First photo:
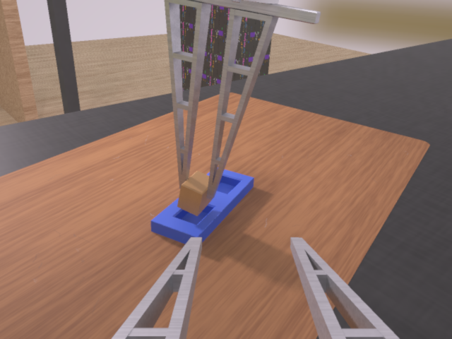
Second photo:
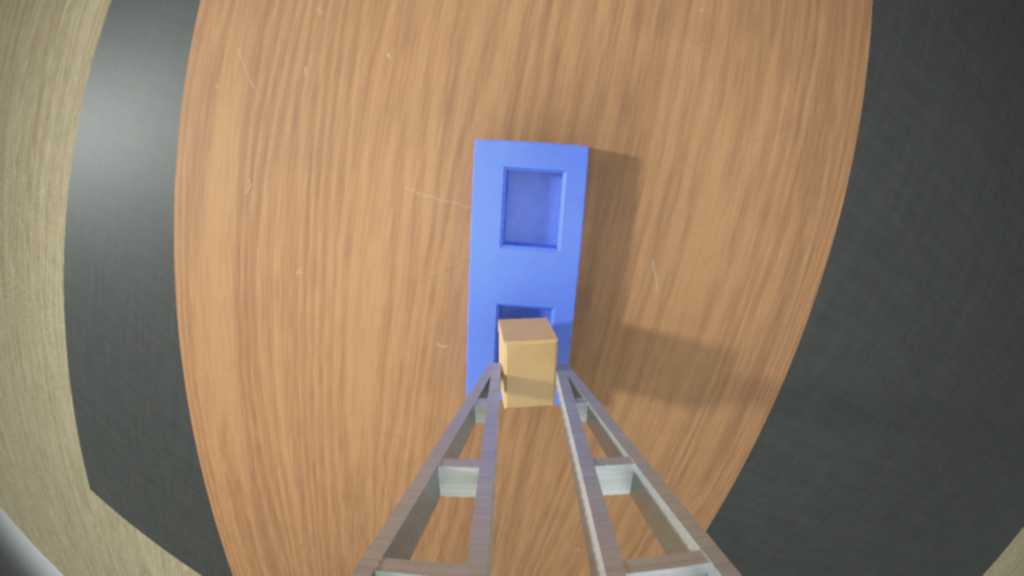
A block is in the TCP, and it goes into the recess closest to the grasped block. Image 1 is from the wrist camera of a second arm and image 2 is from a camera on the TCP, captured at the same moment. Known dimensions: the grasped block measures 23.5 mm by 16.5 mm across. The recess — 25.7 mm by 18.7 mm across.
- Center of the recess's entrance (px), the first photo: [194, 211]
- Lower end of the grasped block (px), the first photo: [194, 204]
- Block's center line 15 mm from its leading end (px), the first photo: [198, 187]
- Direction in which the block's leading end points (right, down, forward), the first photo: [-0.22, 0.82, 0.53]
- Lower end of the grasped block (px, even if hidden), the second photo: [522, 349]
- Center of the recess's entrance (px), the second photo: [523, 342]
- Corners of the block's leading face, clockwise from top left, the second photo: [500, 320], [543, 319], [542, 375], [501, 377]
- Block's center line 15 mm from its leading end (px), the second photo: [528, 368]
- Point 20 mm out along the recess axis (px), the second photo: [519, 366]
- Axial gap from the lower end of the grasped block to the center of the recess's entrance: 6 mm
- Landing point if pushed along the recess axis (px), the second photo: [523, 342]
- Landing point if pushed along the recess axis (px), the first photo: [194, 211]
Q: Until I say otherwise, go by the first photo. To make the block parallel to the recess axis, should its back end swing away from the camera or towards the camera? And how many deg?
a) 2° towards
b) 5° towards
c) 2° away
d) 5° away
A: d
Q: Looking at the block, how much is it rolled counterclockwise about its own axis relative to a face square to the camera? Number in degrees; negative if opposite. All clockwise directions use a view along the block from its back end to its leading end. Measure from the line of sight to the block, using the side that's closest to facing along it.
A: -20
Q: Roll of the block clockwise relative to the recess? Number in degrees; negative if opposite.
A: -3
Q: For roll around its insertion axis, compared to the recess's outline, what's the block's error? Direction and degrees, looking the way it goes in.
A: Counterclockwise 3°
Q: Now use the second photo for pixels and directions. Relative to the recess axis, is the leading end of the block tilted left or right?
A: Left
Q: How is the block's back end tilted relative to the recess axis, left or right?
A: Right
